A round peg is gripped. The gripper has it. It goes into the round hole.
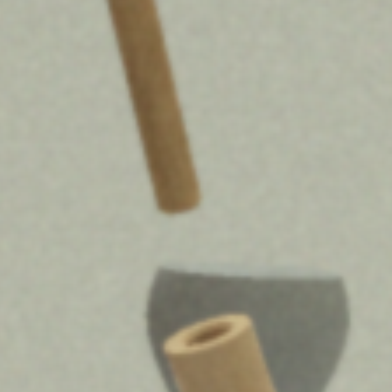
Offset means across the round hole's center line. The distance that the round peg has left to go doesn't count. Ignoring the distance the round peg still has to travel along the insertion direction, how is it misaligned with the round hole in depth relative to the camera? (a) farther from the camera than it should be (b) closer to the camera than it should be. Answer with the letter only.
b

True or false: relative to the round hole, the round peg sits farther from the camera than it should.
False

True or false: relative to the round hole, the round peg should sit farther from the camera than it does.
True

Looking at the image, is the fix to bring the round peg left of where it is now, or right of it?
The fix is to bring it left.

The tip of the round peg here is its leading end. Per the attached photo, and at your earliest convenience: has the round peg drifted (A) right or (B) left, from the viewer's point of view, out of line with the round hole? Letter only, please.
A

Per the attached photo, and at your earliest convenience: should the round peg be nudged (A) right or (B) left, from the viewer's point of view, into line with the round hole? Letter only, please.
B

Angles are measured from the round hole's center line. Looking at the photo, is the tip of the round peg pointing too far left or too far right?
It's pointing too far left.

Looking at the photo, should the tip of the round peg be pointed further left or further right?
It should be pointed further right.
